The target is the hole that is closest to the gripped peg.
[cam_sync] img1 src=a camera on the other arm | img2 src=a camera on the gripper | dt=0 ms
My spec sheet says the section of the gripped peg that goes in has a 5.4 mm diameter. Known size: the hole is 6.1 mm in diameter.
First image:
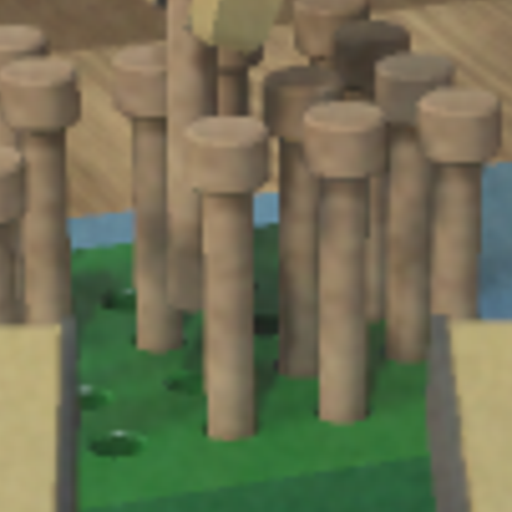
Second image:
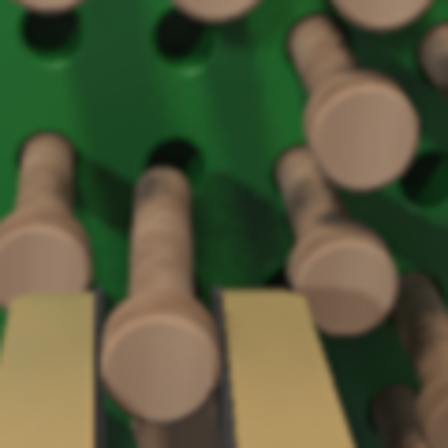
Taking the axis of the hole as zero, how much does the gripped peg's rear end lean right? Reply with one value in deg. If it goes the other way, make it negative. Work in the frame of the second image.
-2

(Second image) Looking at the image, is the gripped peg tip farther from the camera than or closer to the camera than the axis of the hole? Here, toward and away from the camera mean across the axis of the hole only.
closer

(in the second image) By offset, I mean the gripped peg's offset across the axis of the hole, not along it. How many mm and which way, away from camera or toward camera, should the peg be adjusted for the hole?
0.9 mm away from the camera.

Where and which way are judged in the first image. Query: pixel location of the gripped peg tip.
(193, 301)

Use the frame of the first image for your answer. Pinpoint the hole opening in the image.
(194, 381)

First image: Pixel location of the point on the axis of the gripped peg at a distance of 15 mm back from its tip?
(192, 175)

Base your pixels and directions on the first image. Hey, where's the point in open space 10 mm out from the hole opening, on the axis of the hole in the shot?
(192, 300)

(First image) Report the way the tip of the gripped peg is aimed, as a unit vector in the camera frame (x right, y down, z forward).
[0.00, 0.84, 0.54]

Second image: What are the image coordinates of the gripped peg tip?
(162, 194)

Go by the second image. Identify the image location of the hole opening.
(176, 169)

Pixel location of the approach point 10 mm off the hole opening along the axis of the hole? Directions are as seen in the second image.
(180, 198)

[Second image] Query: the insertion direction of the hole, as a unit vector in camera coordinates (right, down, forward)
[-0.03, -0.48, 0.88]

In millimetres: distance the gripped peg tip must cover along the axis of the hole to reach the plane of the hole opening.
10.7 mm

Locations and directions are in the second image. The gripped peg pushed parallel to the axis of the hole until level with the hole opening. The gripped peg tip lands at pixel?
(159, 163)

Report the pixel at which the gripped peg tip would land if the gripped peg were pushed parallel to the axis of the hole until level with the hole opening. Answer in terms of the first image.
(194, 388)

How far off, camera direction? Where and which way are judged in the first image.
1.9 mm too close to the camera.

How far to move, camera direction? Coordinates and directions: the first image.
1.9 mm away from the camera.
